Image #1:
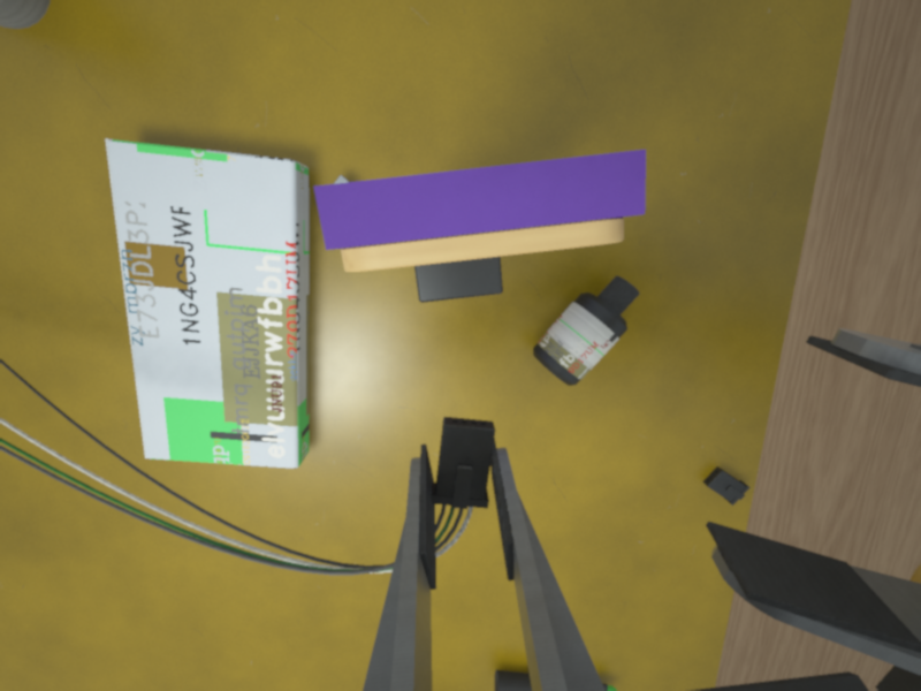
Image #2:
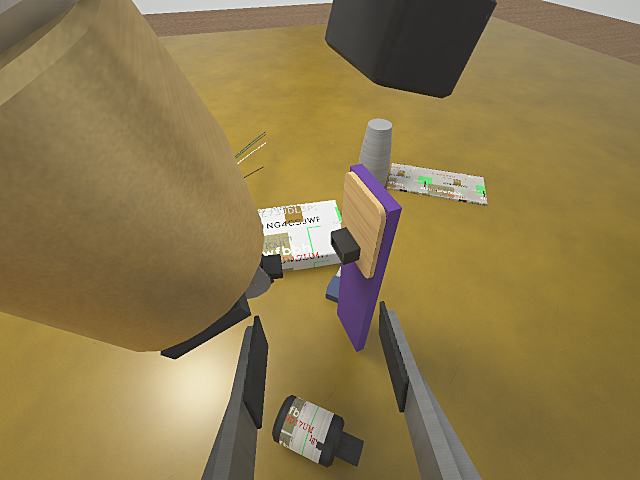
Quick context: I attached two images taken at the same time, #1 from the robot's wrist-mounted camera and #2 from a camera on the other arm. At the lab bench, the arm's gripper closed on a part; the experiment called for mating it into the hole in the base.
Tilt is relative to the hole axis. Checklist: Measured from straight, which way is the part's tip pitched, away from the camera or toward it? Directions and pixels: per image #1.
The tip is pitched 2.5° away from the camera.

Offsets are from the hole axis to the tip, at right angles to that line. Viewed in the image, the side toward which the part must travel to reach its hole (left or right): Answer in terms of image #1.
Right

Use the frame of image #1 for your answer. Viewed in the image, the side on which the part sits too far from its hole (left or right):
Left

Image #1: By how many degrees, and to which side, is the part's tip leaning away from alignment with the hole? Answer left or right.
12.9 degrees, right

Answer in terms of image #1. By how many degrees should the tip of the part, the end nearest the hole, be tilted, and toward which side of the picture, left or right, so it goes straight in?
12.9° to the left

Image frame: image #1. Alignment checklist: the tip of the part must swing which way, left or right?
left
